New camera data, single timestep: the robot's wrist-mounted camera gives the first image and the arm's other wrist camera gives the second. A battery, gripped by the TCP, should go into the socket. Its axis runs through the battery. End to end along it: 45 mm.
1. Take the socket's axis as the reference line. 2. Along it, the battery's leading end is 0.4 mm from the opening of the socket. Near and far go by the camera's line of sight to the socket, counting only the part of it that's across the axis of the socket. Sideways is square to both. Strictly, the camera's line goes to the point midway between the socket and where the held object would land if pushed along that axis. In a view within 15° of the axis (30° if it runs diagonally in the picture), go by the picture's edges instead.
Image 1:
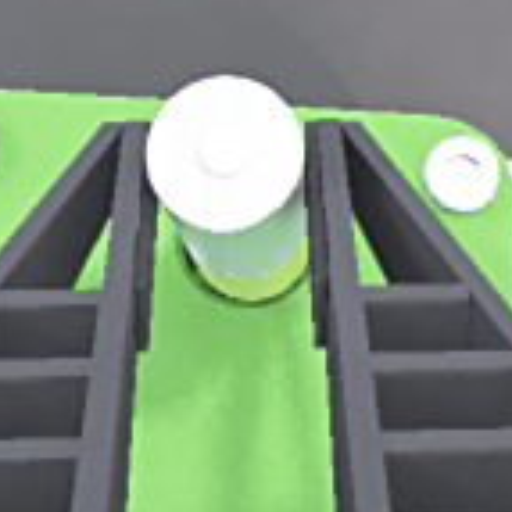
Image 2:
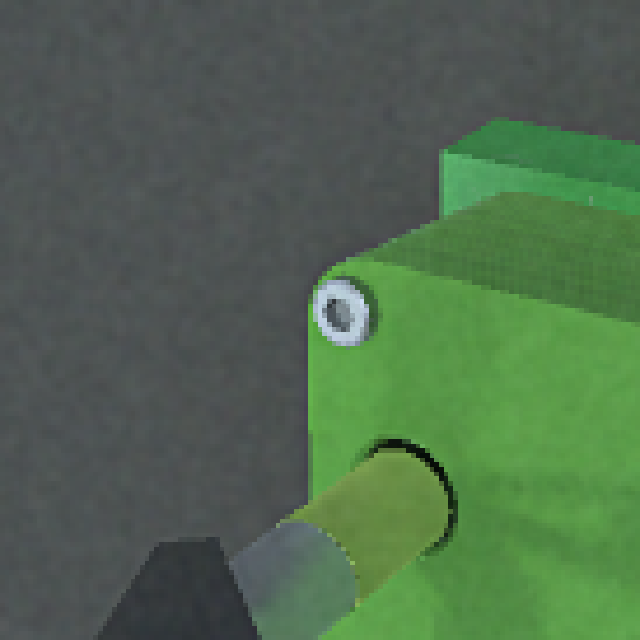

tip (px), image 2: (406, 496)
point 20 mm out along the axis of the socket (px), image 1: (246, 186)
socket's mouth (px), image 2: (403, 496)
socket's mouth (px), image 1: (248, 234)
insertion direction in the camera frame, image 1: [-0.08, 0.32, 0.94]
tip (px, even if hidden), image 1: (252, 240)
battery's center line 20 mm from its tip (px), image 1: (241, 206)
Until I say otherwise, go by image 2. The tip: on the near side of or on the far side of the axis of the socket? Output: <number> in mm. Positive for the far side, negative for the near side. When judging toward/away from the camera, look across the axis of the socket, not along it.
-0.8
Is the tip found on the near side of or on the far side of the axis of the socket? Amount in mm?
0.8 mm to the near side
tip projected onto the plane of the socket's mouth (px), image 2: (408, 495)
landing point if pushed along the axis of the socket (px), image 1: (252, 241)
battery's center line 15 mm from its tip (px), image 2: (320, 563)
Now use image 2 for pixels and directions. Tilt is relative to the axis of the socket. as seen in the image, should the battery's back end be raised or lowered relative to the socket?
it should be raised.
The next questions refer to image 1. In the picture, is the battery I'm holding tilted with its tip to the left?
No
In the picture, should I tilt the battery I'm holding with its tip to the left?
Yes
